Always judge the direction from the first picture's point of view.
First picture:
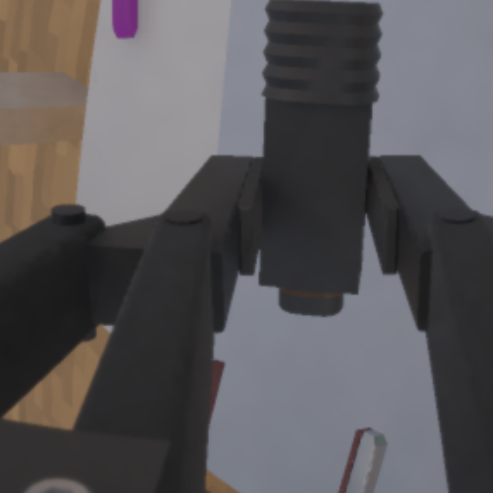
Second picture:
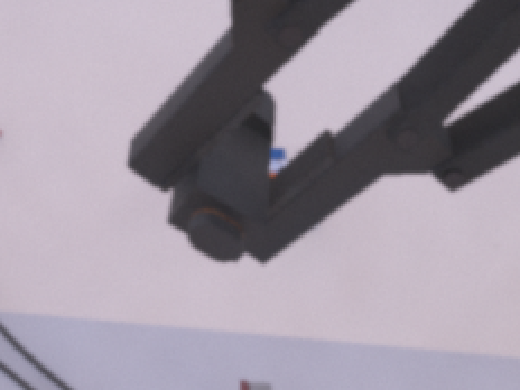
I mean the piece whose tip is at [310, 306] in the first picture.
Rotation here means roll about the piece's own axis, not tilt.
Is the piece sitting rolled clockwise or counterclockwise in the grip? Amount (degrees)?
Clockwise, 7.5 degrees
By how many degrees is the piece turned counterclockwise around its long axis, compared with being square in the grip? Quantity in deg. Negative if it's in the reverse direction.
-7.5
